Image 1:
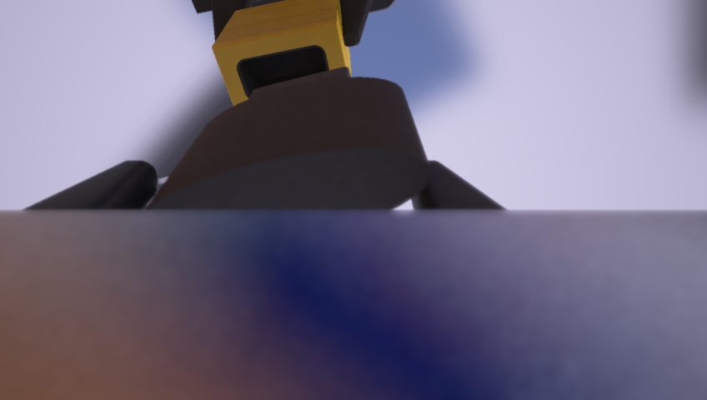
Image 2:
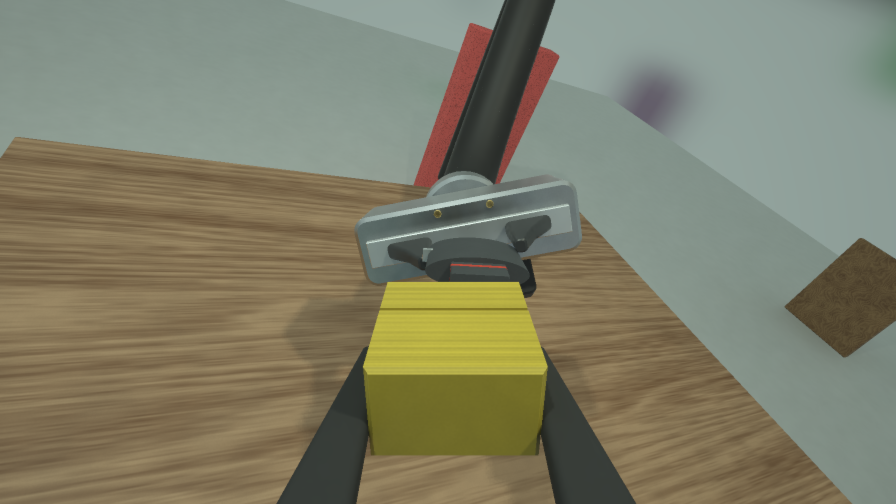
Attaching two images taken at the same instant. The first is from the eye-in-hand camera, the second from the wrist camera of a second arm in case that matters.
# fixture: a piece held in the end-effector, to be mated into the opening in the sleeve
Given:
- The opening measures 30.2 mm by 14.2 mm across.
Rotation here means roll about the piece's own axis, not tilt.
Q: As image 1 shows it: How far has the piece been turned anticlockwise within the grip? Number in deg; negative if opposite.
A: 14
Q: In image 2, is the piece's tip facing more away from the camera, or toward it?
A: toward
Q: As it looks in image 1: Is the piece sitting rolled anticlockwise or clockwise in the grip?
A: anticlockwise
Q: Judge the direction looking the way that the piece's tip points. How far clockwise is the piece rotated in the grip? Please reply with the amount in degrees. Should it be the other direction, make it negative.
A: -14
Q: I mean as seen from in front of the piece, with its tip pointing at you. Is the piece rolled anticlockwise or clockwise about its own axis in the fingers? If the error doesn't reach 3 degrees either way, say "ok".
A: clockwise
